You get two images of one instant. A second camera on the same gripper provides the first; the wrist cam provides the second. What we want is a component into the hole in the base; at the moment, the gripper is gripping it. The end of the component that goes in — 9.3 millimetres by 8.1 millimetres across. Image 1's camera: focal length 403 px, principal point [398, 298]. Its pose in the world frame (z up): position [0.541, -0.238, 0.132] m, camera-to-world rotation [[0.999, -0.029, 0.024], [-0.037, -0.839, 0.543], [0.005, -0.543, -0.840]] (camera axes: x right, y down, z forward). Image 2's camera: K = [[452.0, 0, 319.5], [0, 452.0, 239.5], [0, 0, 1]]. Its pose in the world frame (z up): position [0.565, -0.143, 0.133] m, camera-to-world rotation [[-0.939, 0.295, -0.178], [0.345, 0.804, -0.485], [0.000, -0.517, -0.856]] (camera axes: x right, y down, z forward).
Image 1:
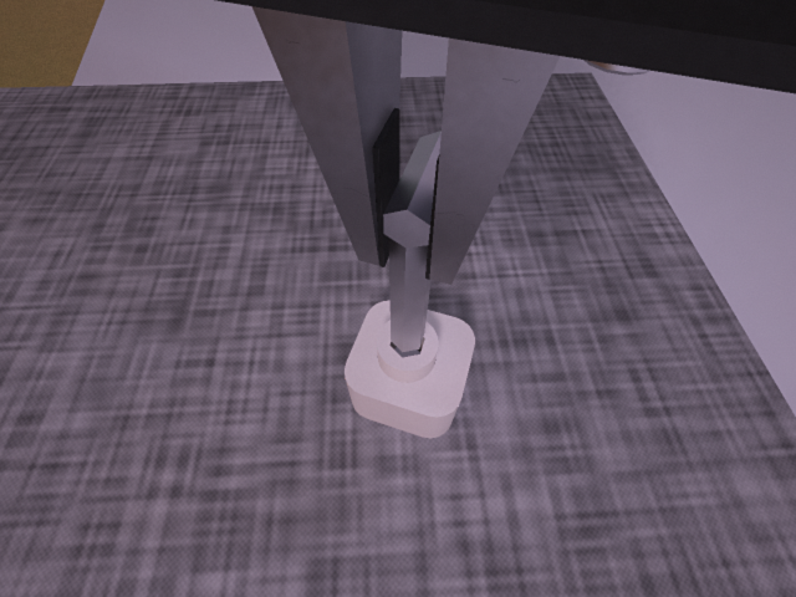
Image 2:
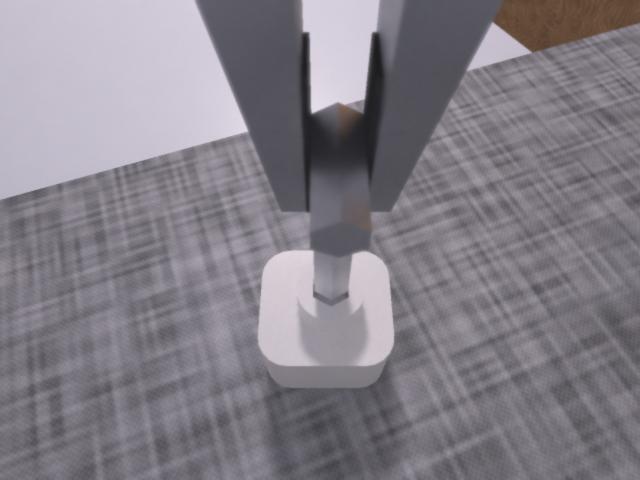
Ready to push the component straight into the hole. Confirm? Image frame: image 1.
Yes. It's lined up and straight, so push it straight in.
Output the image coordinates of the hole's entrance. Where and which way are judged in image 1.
[407, 341]
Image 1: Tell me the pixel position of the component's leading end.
[407, 338]
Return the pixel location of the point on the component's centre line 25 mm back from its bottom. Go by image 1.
[410, 286]
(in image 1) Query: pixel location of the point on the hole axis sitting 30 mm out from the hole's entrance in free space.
[410, 278]
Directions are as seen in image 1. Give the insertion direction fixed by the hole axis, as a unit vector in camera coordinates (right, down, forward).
[0.00, 0.54, 0.84]
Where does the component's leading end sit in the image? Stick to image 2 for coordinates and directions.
[331, 283]
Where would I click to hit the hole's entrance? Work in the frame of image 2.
[330, 287]
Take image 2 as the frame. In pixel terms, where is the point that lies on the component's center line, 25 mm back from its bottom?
[333, 227]
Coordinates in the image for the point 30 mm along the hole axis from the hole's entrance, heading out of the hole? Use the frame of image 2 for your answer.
[334, 220]
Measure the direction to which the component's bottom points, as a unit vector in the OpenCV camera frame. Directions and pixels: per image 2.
[0.00, 0.52, 0.86]
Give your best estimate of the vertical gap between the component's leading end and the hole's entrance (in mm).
2
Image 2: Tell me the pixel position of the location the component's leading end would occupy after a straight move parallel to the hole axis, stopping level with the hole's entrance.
[330, 287]
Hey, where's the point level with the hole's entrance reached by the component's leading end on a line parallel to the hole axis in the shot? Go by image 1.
[407, 342]
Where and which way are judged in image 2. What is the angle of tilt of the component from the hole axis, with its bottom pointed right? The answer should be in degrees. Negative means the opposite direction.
0.0
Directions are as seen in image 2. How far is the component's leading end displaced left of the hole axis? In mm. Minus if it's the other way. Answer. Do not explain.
0
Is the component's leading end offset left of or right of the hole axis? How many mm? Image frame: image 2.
0 mm
